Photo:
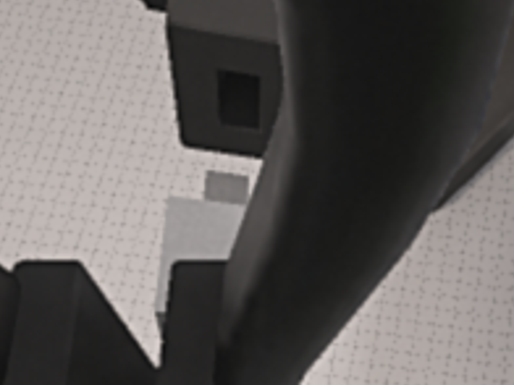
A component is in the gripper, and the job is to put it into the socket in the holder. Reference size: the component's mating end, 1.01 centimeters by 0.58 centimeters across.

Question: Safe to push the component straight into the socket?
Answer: Yes. It's lined up and straight, so slide it straight in.

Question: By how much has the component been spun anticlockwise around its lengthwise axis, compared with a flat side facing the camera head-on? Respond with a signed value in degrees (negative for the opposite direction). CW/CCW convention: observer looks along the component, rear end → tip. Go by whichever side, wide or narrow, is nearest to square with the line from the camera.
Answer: 6
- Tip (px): (229, 196)
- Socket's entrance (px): (239, 102)
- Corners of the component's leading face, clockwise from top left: (207, 169), (248, 175), (249, 220), (211, 215)
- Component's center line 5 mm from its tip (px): (226, 225)
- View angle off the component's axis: 52 degrees
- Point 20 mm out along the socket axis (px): (228, 213)
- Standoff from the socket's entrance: 17.1 mm
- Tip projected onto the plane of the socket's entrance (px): (238, 101)
